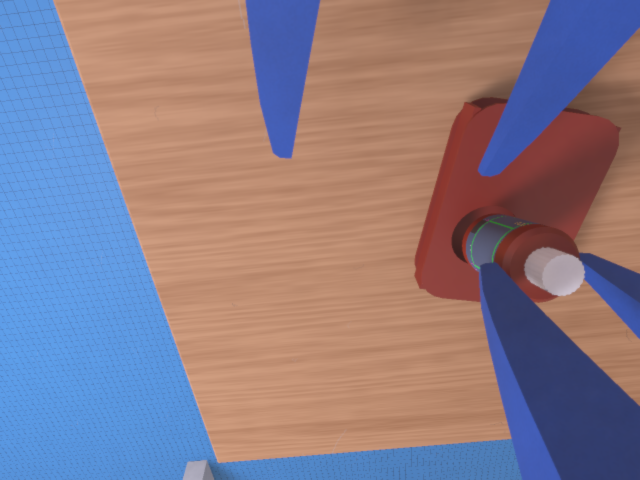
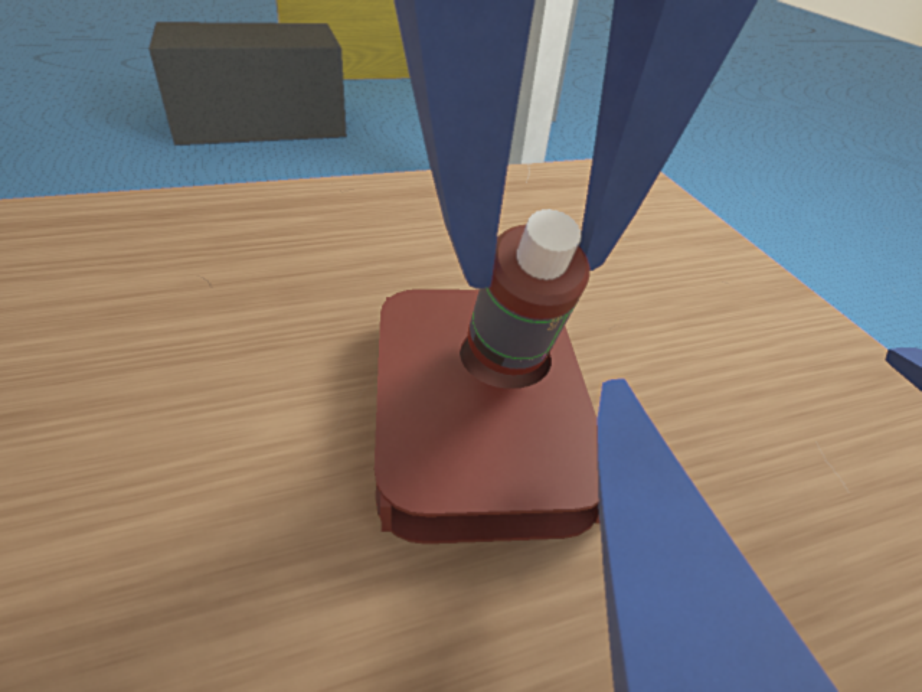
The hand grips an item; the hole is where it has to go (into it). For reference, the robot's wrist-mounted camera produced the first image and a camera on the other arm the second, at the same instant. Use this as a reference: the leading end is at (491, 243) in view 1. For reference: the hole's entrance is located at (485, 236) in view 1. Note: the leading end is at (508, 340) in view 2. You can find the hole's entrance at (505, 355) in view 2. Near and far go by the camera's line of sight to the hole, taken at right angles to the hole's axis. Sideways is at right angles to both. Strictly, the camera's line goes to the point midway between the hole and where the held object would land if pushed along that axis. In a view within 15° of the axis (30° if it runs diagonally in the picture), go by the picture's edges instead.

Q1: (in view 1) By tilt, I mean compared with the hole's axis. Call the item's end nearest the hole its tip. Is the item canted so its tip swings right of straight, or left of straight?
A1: Left

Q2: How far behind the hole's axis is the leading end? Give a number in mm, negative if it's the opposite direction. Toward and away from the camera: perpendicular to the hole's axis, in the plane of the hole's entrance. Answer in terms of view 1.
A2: 0

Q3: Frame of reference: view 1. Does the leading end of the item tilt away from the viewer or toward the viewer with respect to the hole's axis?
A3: away

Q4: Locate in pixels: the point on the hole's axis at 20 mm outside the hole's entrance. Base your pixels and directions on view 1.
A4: (501, 257)

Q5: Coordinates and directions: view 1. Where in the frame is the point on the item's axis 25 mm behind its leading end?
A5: (516, 254)

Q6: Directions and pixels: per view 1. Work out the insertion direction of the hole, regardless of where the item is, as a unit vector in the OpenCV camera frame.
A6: [-0.02, -0.47, 0.88]

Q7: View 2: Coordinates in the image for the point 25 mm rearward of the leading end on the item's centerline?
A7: (524, 300)

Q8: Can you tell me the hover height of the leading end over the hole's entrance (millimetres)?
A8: 7

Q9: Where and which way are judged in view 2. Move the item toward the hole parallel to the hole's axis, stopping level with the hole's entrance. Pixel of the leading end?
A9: (505, 355)

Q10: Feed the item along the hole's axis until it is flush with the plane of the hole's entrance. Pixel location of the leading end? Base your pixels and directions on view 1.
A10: (485, 236)
